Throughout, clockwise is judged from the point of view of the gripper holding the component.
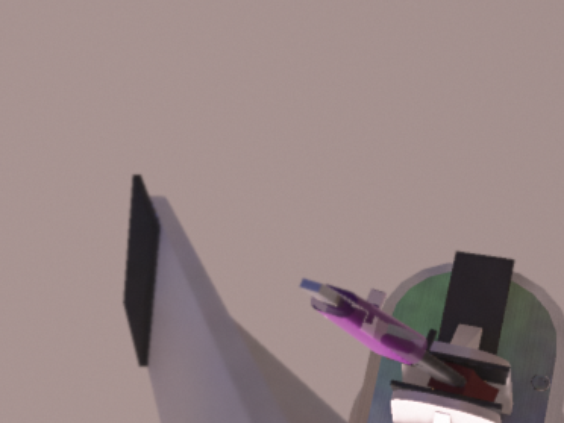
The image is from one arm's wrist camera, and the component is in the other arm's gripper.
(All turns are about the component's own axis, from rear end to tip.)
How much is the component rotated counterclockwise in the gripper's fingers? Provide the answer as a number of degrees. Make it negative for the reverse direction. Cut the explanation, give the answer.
11
